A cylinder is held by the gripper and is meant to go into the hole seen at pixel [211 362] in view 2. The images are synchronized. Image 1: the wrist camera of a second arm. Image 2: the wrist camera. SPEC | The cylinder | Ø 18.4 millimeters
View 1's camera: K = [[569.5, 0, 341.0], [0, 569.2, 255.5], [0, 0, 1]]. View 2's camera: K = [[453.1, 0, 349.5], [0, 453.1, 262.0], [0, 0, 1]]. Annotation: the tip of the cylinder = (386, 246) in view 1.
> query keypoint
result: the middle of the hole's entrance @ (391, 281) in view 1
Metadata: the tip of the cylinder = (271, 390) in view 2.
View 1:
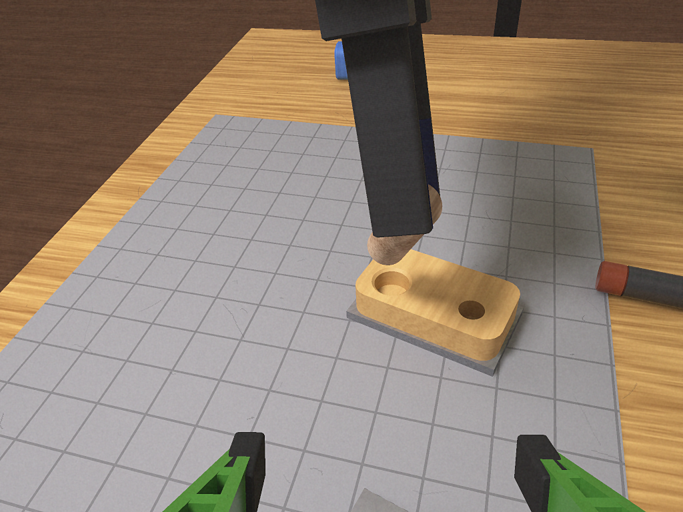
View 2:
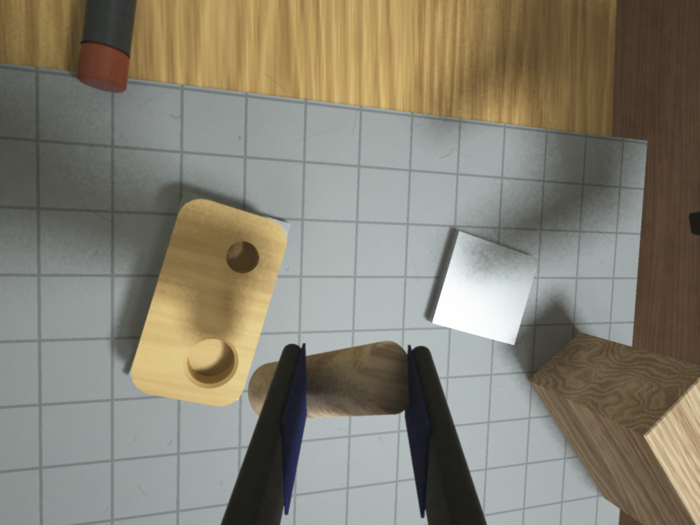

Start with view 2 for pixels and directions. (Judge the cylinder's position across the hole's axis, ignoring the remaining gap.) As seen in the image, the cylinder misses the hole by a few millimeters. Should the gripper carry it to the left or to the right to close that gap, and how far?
To the left, 19 mm

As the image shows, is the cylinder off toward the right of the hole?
Yes

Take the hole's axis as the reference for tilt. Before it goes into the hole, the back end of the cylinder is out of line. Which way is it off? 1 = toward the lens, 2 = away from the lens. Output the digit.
1

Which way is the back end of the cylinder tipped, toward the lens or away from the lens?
Toward the lens
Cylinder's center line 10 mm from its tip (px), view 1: (391, 239)
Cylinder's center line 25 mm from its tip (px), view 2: (319, 385)
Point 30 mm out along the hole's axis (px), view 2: (211, 386)
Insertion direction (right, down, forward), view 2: [-0.29, -0.07, 0.95]
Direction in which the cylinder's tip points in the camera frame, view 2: [-0.69, 0.26, 0.68]
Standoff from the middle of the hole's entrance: 41 mm
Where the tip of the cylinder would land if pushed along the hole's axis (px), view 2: (259, 357)
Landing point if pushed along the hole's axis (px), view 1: (386, 307)

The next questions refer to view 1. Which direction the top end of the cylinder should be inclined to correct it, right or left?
It should be inclined to the left.

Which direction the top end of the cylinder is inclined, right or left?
It is inclined to the right.

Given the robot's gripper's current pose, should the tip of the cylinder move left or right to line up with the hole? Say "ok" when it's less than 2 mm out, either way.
Right

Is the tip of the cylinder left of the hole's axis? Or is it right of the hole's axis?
Left
